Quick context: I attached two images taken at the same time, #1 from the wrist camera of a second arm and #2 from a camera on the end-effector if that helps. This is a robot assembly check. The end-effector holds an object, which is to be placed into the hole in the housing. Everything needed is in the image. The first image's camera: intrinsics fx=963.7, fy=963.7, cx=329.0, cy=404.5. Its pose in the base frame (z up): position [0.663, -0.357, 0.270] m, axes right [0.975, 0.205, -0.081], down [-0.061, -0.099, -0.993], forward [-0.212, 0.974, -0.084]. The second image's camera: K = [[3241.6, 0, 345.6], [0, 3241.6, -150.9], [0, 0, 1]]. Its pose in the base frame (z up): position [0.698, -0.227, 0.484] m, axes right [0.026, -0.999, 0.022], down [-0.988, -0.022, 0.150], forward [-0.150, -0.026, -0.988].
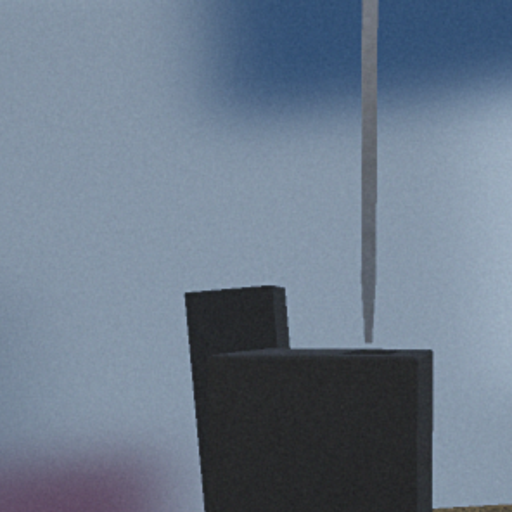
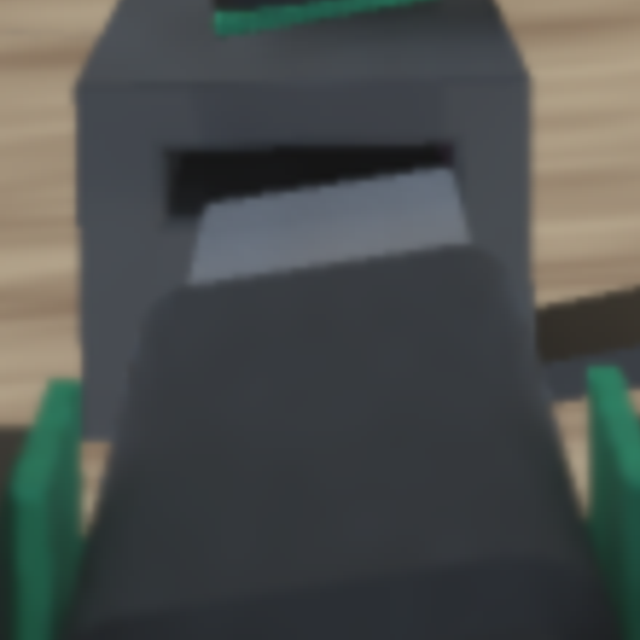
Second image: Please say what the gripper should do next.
Roll the object 8 degrees clockwise, as seen from its tail end. Shift the object 1.4 mm left. Then slide it straight in.
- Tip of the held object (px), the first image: (367, 341)
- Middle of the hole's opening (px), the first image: (372, 352)
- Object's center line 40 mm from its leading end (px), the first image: (369, 26)
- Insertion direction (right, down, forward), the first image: [0.00, 1.00, 0.09]
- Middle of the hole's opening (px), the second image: (309, 182)
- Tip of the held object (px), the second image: (330, 192)
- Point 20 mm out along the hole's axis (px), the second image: (308, 237)
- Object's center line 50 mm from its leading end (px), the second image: (333, 357)
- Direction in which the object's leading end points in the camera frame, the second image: [-0.01, -0.07, 1.00]
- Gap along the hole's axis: 1.4 mm
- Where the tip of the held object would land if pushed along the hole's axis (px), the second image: (329, 189)
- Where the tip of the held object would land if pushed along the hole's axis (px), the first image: (367, 352)
